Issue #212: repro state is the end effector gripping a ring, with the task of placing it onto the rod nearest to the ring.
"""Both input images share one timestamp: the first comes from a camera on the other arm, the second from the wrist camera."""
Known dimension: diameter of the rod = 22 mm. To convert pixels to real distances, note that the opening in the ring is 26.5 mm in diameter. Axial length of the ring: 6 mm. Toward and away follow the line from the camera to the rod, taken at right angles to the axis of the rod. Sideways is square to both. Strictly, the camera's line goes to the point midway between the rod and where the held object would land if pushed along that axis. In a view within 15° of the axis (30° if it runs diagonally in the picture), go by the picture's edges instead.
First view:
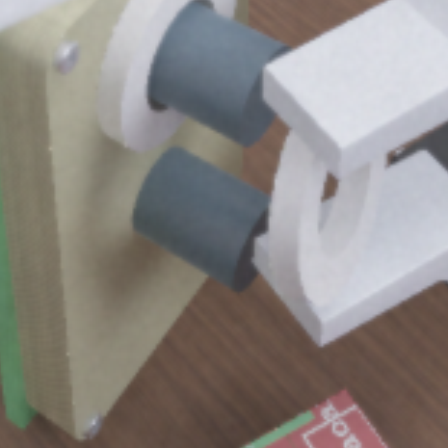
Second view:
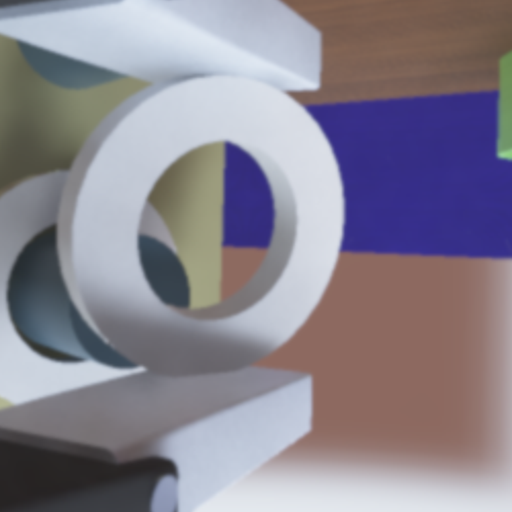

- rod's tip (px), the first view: [267, 96]
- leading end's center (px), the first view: [316, 182]
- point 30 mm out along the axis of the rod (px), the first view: [405, 165]
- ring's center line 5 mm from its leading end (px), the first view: [339, 189]
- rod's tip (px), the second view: [133, 301]
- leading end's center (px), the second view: [202, 224]
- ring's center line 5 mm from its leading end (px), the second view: [218, 230]
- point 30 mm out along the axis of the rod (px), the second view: [246, 322]
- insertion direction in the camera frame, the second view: [-0.64, -0.01, 0.77]
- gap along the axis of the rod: 13.9 mm
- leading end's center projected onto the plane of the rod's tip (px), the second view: [154, 223]
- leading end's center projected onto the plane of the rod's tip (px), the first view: [256, 150]
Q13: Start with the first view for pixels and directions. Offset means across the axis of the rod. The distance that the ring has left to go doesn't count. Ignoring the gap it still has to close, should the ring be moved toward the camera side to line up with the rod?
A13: Yes
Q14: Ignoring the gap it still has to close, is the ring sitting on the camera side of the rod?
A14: No
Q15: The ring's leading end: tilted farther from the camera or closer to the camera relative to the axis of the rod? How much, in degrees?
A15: farther, 5 degrees
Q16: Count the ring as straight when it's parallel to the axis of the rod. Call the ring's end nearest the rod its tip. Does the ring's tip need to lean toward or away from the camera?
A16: It needs to lean toward the camera.
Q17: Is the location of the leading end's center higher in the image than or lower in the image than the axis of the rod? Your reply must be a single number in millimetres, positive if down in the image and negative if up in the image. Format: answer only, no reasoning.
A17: 10.6
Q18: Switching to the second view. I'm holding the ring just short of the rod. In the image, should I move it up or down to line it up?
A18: down
